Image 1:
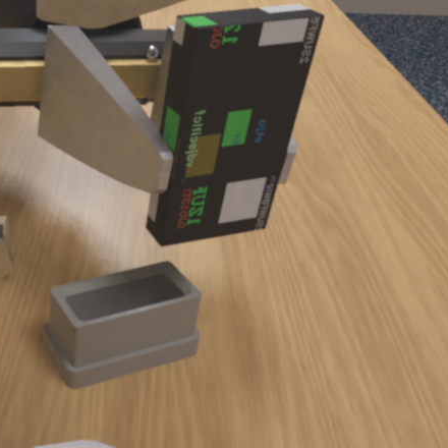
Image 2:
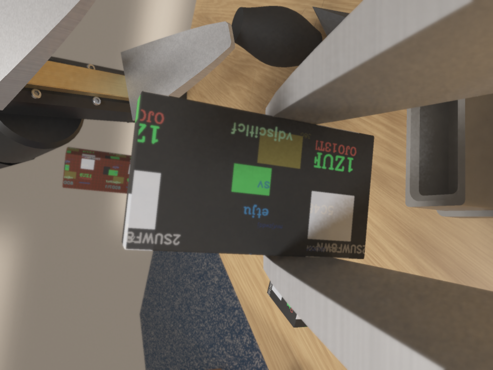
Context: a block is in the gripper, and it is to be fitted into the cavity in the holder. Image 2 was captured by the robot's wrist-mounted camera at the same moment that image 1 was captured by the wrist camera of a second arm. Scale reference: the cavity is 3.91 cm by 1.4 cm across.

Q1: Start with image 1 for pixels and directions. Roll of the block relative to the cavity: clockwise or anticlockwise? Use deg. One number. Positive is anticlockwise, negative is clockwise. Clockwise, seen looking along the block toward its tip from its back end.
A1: -4.3
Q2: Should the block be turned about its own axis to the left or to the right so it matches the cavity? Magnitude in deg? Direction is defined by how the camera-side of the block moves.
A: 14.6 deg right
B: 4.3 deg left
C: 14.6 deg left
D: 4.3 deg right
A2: D
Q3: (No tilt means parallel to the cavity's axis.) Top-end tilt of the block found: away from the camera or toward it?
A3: The top end is tilted 2.0° toward the camera.
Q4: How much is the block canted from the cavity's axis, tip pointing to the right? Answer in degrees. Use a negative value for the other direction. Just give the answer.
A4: -1.2
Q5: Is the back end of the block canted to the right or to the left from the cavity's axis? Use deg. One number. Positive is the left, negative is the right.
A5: -1.2
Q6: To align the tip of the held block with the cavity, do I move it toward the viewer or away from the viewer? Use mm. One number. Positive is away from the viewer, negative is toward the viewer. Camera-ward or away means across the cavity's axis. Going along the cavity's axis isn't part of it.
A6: -8
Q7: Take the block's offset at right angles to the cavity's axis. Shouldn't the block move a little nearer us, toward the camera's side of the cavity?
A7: Yes
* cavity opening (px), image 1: [125, 291]
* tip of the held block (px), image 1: [205, 228]
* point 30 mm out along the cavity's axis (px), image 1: [133, 215]
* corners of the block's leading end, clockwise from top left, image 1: [144, 227], [246, 210], [266, 229], [160, 247]
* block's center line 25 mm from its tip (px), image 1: [220, 158]
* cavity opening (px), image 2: [433, 133]
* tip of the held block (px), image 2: [357, 196]
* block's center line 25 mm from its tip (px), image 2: [284, 188]
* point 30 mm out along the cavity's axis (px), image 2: [360, 116]
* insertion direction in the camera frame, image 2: [0.91, 0.11, 0.40]
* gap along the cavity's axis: 24 mm
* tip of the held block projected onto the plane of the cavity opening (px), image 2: [415, 203]
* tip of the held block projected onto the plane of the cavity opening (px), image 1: [194, 288]
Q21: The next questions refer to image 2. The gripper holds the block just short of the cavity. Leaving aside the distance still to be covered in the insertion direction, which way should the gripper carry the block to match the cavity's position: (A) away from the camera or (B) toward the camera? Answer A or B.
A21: B
